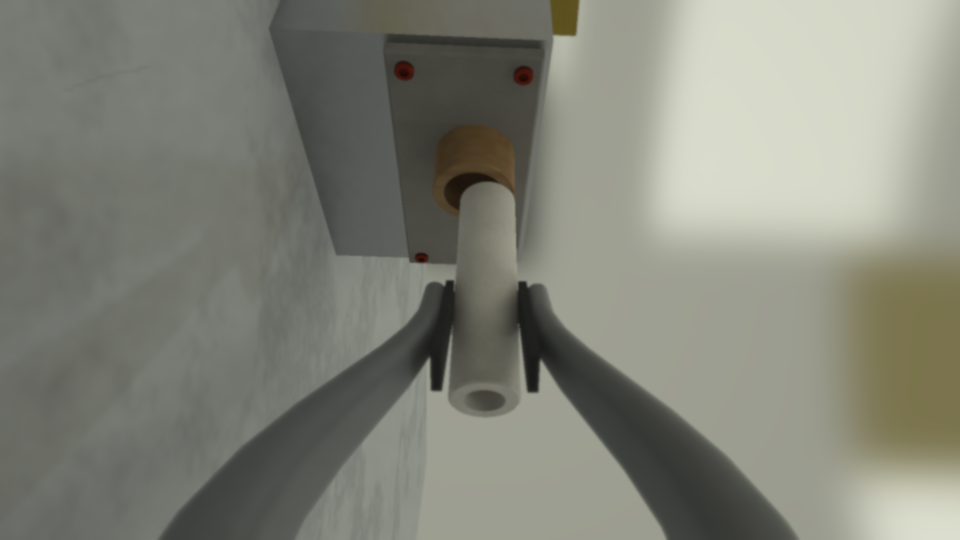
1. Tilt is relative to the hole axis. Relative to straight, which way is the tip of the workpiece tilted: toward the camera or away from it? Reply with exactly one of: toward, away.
away
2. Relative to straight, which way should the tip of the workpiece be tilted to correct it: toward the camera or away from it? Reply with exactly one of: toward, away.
toward
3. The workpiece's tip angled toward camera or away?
away
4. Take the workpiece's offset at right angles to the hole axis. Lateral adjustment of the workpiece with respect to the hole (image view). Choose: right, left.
Left
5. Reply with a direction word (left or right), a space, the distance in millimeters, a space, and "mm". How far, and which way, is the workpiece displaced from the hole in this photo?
right 4.4 mm
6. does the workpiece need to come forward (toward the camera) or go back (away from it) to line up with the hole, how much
forward, 2.5 mm
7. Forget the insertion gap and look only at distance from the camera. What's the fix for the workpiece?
Move it toward the camera.
